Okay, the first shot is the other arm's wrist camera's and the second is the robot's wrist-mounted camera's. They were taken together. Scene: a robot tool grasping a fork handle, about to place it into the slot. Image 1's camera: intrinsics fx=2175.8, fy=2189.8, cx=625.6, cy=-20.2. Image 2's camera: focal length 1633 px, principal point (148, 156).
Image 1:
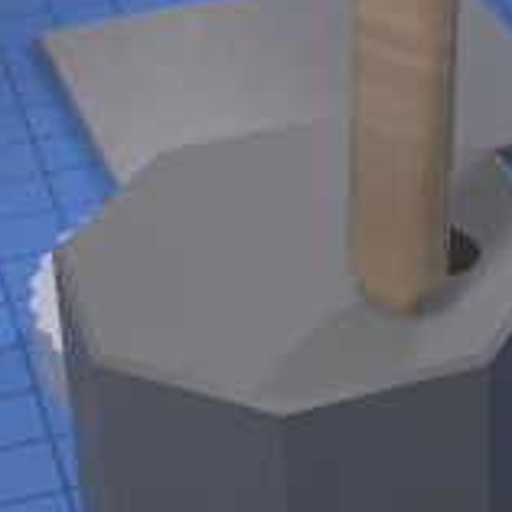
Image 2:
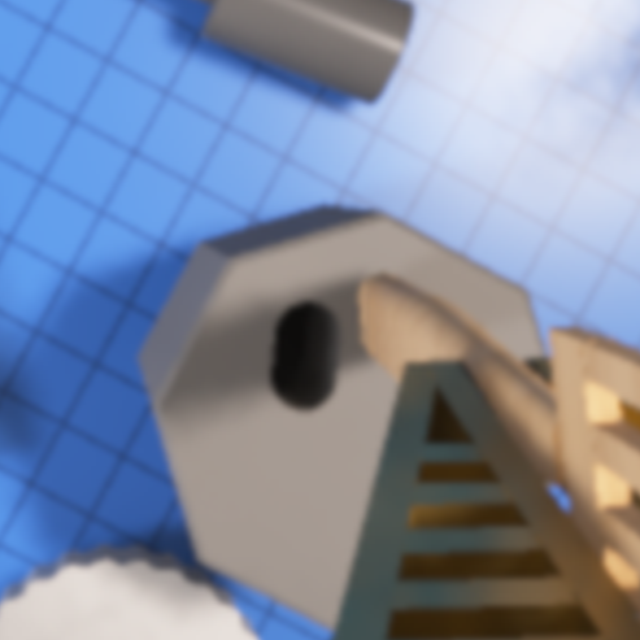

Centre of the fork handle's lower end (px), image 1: (396, 299)
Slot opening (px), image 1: (422, 243)
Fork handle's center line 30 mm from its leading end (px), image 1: (403, 67)
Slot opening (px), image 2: (306, 356)
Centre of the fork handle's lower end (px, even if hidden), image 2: (381, 314)
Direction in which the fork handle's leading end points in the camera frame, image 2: [0.03, 0.02, 1.00]
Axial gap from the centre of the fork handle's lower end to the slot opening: 0.5 mm
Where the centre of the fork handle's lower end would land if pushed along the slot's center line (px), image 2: (380, 314)
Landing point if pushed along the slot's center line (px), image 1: (396, 302)

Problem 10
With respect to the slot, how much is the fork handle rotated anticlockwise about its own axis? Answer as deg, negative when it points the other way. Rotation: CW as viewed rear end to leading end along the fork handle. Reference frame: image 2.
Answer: 12.0

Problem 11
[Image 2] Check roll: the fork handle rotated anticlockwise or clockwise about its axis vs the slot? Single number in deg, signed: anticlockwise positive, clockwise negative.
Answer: 12.0

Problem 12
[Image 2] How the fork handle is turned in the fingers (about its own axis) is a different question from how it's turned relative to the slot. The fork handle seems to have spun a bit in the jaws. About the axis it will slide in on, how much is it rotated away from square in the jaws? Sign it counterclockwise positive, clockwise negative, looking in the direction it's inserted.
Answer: 5.2°

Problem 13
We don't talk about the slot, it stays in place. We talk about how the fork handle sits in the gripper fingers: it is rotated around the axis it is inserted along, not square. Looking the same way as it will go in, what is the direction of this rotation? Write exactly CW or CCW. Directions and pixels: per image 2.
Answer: CCW

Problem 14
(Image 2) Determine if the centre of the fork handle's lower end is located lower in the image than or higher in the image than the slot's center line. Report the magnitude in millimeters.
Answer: Higher, 6.1 mm

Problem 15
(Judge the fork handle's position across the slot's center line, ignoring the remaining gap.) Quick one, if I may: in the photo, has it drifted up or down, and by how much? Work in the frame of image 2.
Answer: Up, 6.1 mm

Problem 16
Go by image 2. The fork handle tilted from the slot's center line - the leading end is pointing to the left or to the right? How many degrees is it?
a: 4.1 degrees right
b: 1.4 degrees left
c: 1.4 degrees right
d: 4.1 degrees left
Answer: a

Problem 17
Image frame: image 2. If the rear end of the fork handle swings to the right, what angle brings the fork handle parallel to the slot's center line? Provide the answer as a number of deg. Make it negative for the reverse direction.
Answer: 4.1

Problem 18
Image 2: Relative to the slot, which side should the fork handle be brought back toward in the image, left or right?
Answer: Left

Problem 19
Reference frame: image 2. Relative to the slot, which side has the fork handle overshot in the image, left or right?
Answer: Right

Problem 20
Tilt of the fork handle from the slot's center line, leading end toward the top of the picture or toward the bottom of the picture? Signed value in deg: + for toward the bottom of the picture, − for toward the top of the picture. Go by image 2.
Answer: 0.4
